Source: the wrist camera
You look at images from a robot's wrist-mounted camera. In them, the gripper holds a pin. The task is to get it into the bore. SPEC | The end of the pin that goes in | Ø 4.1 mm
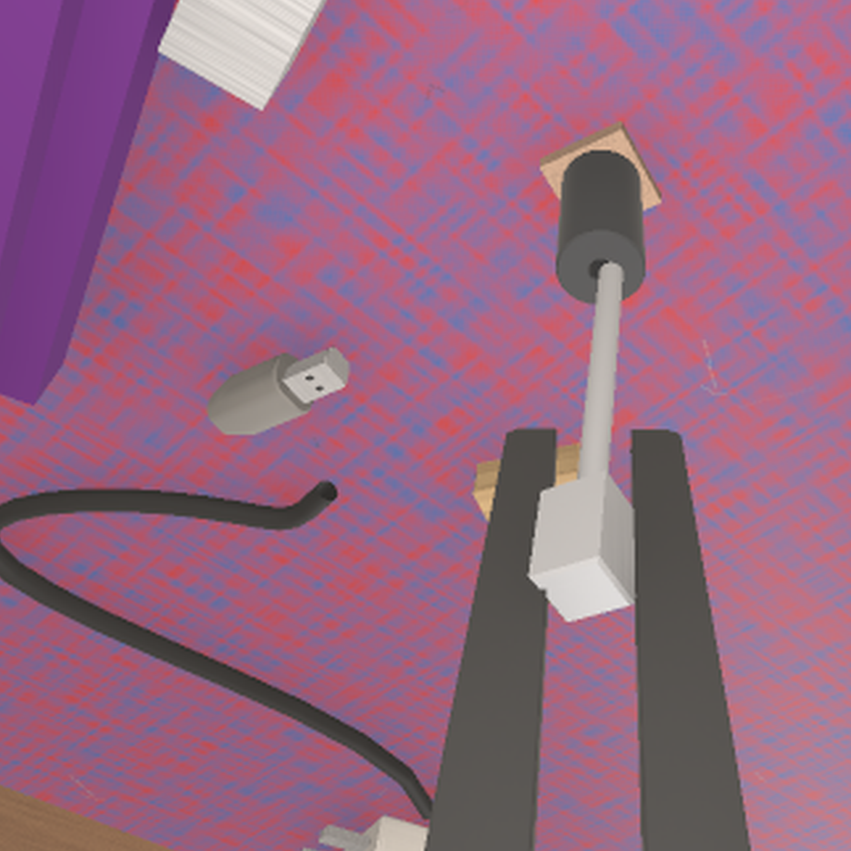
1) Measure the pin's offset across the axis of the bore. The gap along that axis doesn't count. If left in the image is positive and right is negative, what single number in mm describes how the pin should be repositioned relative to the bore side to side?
+1.9 mm
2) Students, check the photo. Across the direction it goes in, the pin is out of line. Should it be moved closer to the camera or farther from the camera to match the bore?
Farther
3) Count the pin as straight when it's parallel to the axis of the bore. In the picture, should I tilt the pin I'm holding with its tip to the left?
Yes
